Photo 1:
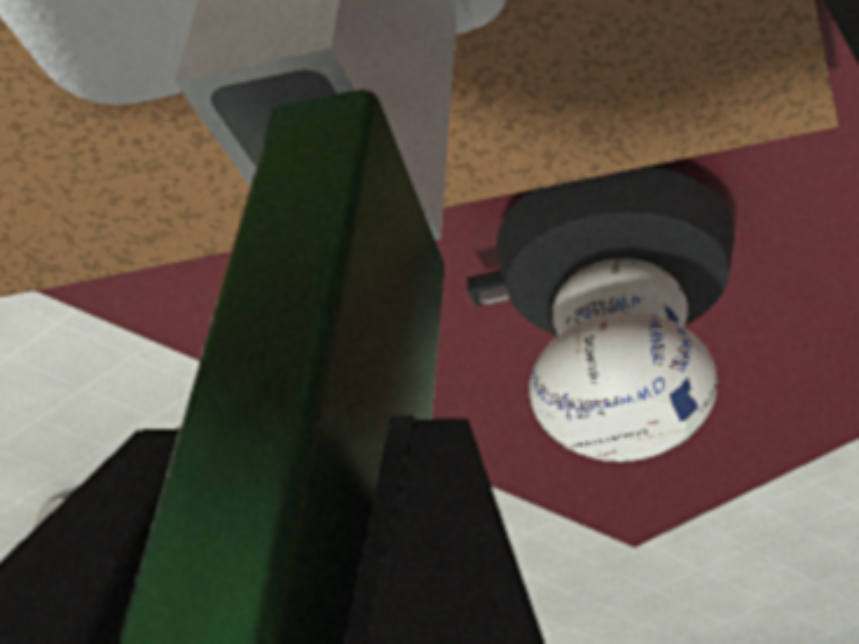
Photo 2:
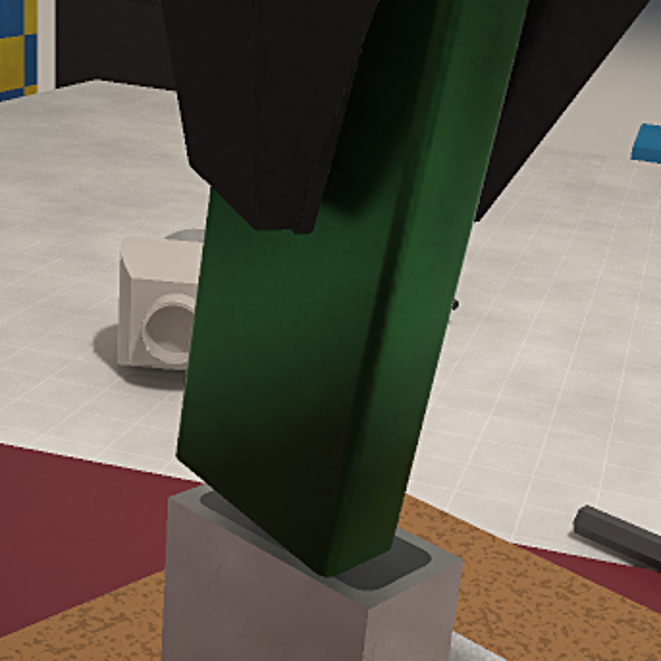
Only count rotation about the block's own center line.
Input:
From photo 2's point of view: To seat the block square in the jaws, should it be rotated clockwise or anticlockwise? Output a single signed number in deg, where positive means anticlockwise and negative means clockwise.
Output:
-10
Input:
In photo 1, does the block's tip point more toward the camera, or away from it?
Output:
Away
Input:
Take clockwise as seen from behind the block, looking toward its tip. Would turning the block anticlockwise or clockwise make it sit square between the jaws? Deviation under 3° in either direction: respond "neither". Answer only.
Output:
Clockwise
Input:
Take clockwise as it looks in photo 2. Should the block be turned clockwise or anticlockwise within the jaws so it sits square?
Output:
Clockwise
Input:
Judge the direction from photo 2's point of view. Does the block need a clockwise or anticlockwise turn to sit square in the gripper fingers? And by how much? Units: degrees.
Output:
Clockwise, 10°
